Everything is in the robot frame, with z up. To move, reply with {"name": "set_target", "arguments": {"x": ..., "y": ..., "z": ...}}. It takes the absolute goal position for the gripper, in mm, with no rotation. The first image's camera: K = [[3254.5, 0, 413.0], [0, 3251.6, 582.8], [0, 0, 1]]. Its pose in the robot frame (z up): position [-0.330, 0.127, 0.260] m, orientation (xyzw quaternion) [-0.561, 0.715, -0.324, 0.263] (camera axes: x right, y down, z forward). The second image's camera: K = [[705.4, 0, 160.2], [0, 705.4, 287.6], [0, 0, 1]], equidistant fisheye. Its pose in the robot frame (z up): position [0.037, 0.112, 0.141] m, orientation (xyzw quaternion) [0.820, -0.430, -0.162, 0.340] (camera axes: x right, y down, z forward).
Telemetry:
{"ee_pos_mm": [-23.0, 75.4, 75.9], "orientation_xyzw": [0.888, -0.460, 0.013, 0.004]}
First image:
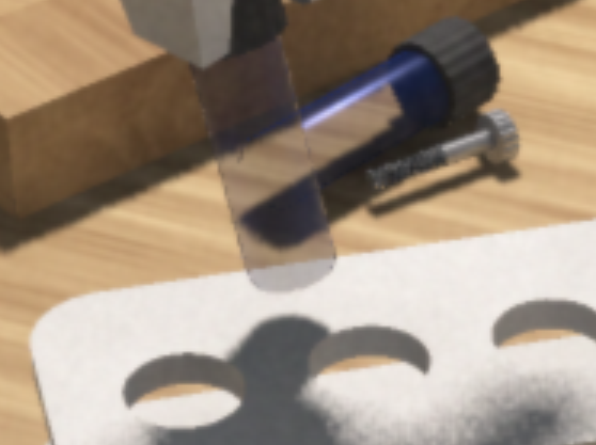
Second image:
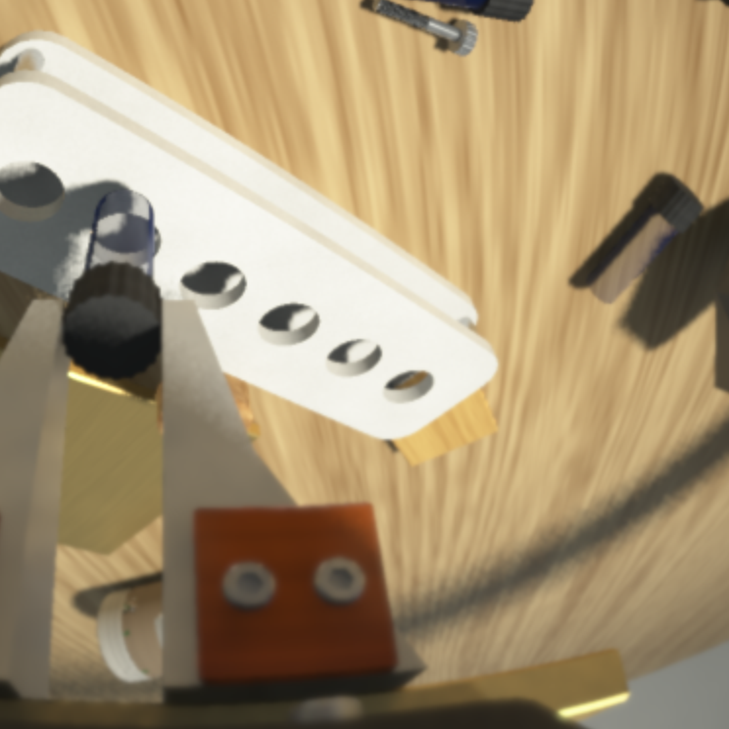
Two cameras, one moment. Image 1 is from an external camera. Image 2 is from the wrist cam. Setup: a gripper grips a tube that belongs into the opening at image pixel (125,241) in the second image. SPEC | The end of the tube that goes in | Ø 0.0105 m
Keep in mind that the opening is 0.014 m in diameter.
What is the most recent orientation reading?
[0.888, -0.460, 0.013, 0.004]
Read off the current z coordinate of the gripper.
75.9 mm
